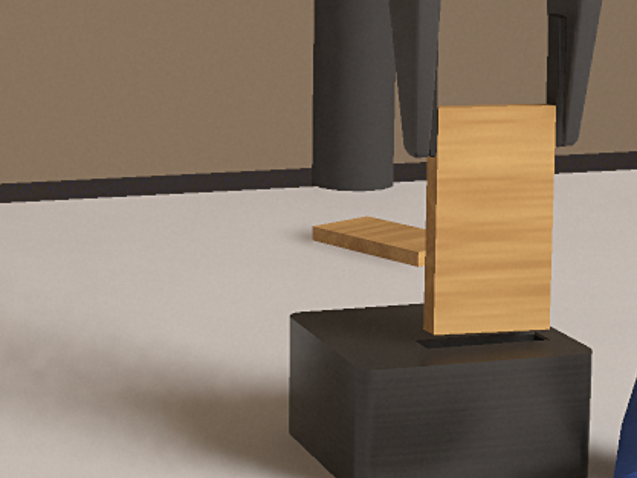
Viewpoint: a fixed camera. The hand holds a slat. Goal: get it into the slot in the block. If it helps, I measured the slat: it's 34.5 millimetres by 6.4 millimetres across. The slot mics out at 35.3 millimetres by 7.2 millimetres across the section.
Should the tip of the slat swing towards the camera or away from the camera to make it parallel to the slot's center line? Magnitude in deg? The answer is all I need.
3 degrees away

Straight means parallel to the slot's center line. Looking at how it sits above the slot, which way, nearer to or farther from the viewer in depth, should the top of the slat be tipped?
Toward the viewer

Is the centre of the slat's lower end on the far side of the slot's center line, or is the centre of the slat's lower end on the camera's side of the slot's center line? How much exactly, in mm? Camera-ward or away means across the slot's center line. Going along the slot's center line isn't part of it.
1 mm to the camera's side

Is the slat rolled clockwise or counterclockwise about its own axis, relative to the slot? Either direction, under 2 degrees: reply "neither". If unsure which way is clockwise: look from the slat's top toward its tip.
neither
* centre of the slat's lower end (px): (486, 330)
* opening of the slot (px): (482, 340)
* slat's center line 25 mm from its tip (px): (488, 241)
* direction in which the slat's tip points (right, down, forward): [0.00, 1.00, 0.10]
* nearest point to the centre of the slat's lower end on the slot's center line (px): (482, 329)
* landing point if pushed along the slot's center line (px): (486, 340)
